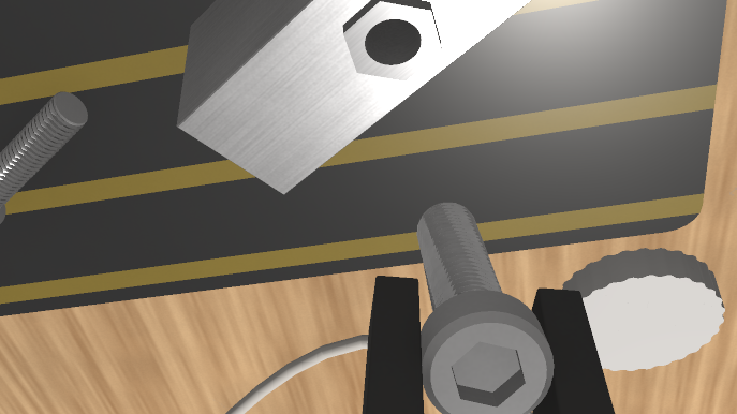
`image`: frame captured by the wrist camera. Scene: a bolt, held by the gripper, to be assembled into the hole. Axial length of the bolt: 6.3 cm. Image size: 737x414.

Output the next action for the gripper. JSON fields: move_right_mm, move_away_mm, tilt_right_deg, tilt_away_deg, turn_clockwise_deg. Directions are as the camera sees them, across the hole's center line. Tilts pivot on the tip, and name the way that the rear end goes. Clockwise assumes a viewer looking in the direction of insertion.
{"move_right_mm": -7.8, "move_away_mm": -9.2, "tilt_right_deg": -3, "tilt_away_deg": 28, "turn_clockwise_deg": 0}

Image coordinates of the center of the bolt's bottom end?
(446, 229)

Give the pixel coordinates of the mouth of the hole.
(392, 42)

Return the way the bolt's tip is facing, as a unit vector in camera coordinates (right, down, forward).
[0.07, -0.38, 0.92]

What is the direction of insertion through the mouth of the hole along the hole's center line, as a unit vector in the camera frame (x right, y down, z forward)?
[0.04, -0.77, 0.64]

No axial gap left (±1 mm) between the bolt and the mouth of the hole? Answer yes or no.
no

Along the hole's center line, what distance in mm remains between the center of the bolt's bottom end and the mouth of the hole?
49.3 mm

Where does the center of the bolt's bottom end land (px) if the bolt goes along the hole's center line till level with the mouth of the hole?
(430, 71)
